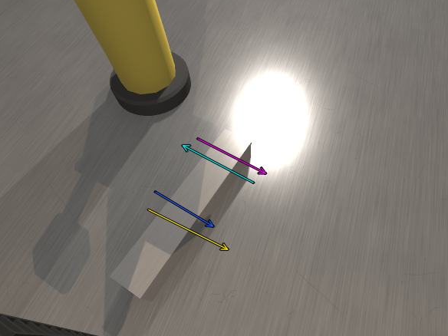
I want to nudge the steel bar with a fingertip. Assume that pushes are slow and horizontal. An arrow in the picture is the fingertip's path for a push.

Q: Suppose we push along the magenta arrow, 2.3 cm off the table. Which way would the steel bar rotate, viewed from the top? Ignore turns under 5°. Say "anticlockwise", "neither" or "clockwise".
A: clockwise
